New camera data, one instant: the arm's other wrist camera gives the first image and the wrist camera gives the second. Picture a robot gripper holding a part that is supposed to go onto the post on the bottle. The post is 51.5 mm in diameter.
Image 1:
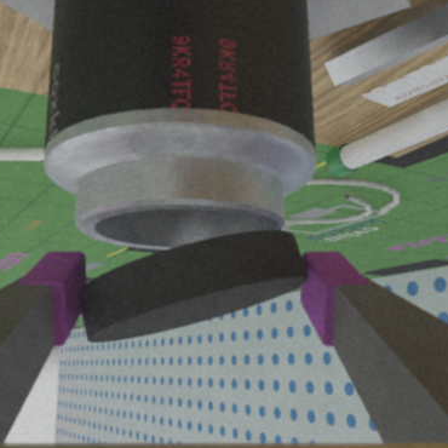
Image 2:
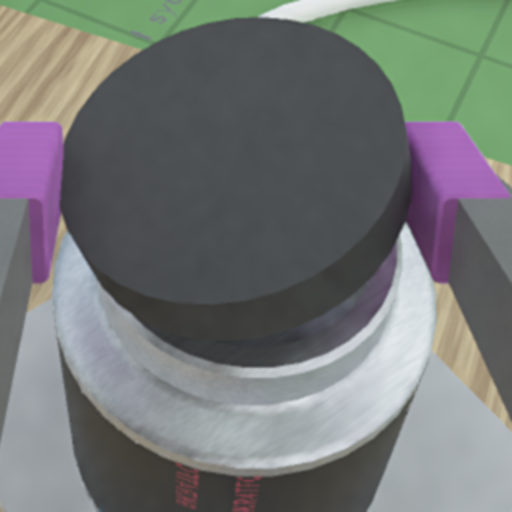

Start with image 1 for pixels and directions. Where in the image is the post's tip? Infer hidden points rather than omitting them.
x=180, y=230

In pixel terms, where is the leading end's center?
x=187, y=268

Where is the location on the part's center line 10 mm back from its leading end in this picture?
x=198, y=307

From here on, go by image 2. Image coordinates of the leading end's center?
x=239, y=186

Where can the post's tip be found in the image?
x=248, y=232

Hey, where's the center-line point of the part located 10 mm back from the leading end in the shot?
x=226, y=149

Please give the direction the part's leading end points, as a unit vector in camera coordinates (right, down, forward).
[0.26, 0.65, 0.72]

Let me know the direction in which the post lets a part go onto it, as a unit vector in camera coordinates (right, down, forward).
[0.00, 0.69, 0.72]

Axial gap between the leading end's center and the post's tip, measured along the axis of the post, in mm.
9 mm

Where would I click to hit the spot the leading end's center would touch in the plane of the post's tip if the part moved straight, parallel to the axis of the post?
x=236, y=218

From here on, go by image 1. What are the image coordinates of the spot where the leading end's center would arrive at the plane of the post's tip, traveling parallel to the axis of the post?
x=187, y=233

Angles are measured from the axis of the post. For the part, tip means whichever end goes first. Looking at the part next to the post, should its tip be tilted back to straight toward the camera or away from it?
Its tip should be tilted back toward the camera.

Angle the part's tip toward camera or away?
toward

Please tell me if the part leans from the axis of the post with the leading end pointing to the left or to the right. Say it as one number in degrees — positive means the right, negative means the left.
-15

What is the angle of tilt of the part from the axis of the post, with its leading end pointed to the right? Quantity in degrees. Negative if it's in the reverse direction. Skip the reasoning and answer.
-15

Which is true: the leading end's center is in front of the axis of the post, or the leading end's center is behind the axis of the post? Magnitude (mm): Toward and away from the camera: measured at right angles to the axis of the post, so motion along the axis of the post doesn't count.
Behind, 3 mm

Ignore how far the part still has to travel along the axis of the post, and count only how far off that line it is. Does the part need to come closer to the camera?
Yes.

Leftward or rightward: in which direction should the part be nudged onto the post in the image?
Leftward

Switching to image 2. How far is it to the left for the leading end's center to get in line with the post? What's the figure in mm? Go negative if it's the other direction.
-2

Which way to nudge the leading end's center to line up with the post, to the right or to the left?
Right
